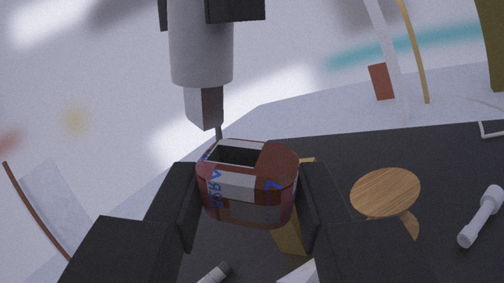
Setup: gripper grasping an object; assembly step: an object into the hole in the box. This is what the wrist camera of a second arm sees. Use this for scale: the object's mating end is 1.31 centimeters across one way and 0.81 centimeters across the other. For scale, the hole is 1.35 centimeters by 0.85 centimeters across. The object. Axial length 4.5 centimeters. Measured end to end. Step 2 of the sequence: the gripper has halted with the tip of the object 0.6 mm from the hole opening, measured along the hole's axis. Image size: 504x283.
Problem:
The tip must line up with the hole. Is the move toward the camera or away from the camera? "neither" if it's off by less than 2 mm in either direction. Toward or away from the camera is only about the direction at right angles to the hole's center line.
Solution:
toward
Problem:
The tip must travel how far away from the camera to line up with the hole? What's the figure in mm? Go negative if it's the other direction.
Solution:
-22.0
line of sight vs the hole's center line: 57°
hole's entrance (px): [234, 155]
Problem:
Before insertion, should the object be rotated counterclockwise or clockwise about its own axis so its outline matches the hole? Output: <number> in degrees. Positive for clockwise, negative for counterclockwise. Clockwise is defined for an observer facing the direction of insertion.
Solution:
-34
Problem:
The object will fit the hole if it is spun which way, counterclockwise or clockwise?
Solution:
counterclockwise
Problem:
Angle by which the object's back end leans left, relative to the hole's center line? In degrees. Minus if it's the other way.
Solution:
-3
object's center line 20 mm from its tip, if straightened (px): [197, 67]
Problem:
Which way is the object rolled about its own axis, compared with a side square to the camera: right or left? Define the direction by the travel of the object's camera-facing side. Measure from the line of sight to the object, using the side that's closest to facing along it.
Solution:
right
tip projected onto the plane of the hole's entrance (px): [204, 124]
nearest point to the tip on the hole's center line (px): [234, 153]
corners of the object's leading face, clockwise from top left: [188, 119], [204, 114], [221, 125], [203, 131]
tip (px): [204, 122]
